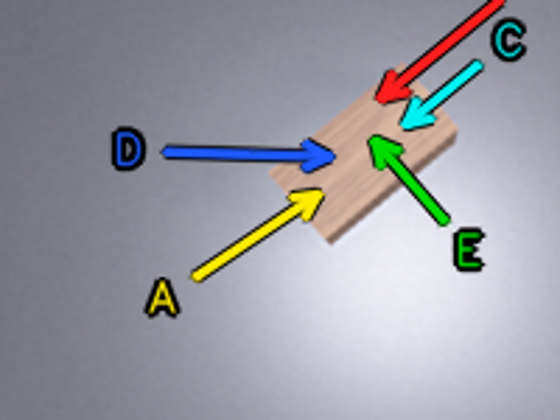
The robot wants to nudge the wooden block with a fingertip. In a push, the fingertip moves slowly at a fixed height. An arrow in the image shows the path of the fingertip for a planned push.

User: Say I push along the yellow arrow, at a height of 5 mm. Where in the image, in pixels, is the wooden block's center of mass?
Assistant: [365, 157]

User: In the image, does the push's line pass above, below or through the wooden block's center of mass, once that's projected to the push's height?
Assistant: Through it

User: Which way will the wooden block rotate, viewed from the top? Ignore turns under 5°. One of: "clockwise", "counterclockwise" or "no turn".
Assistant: no turn
